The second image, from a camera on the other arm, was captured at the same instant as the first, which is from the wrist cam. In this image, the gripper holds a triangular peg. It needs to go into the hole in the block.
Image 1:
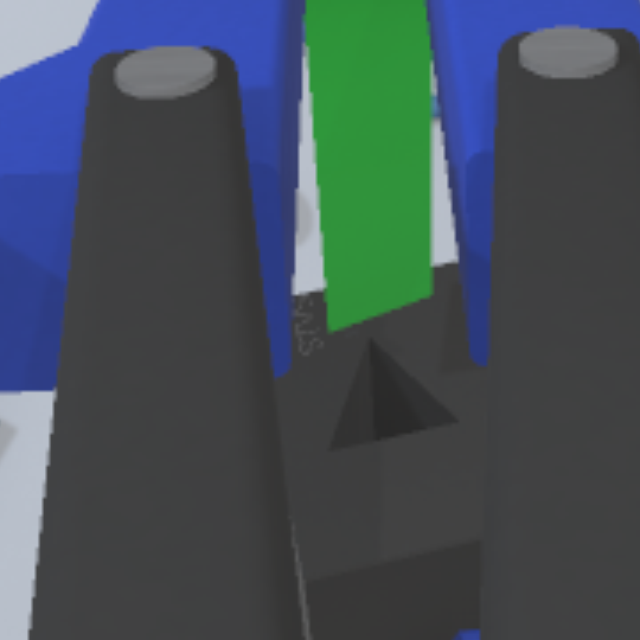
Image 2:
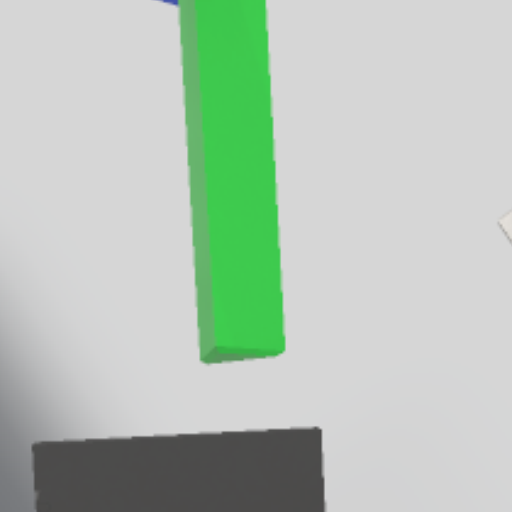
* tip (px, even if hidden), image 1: (369, 291)
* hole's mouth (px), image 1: (385, 402)
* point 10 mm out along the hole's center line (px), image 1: (382, 341)
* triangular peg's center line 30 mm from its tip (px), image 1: (359, 71)
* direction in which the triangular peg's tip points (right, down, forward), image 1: [0.00, 0.73, 0.68]
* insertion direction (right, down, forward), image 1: [0.01, 0.74, 0.68]
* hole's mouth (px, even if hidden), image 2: (183, 444)
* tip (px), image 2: (234, 358)
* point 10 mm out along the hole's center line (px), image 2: (178, 350)
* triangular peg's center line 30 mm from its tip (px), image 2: (217, 69)
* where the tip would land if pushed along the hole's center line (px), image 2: (238, 441)
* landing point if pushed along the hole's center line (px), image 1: (372, 346)

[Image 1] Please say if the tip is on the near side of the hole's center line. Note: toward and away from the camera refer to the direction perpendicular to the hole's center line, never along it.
no

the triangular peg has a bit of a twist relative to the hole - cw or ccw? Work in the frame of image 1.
ccw

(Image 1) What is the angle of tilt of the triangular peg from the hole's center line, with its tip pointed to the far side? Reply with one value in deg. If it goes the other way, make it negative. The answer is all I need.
0.3
